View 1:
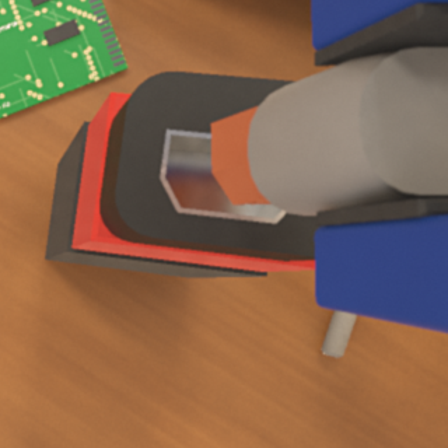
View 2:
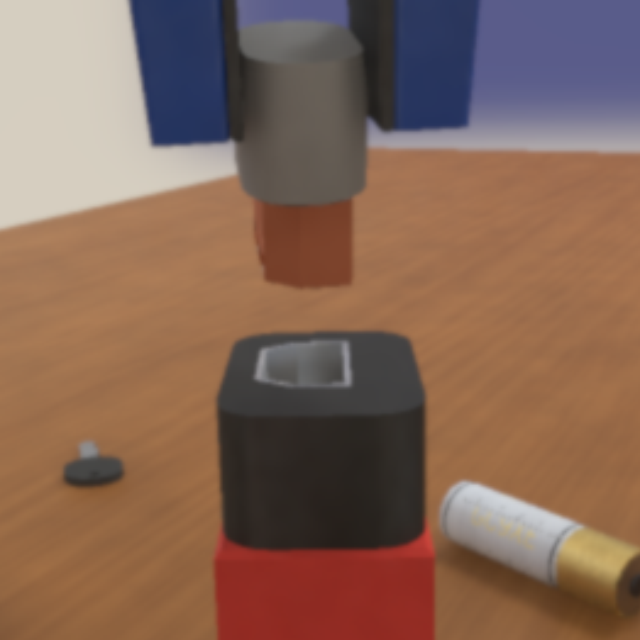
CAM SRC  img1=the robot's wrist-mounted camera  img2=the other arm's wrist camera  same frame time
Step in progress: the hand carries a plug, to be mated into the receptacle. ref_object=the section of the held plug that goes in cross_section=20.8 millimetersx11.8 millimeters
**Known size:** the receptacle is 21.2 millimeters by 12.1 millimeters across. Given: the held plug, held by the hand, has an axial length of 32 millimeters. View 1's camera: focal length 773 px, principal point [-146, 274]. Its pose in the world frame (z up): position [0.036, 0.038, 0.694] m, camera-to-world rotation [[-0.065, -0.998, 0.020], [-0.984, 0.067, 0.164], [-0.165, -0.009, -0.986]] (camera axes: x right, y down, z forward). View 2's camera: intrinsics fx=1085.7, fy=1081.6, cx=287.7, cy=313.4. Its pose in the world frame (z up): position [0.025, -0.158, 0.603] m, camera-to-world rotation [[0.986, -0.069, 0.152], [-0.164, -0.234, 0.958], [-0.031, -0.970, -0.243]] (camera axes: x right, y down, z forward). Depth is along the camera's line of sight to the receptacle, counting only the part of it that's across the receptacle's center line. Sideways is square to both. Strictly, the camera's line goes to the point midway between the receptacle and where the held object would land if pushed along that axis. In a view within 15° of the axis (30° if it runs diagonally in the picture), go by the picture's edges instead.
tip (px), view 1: [279, 164]
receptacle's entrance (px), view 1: [232, 177]
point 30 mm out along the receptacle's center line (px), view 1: [305, 146]
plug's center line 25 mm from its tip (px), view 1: [415, 132]
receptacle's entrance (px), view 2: [303, 363]
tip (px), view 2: [299, 258]
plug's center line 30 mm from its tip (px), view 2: [297, 52]
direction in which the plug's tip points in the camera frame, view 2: [0.01, 0.89, 0.46]
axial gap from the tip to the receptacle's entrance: 0.0165 m
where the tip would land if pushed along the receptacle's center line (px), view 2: [302, 366]
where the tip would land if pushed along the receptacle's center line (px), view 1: [242, 178]
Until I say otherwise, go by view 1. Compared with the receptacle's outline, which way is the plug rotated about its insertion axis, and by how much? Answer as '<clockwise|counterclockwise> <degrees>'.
counterclockwise 9
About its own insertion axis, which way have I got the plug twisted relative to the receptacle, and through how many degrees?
Counterclockwise, through 9 degrees.
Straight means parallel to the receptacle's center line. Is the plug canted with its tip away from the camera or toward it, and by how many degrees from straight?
Tip toward the camera, 12°
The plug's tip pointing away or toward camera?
toward
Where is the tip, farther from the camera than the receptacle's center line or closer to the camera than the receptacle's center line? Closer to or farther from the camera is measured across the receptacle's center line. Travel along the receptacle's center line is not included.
farther
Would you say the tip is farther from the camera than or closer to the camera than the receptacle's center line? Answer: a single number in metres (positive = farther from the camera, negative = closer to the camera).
0.0014
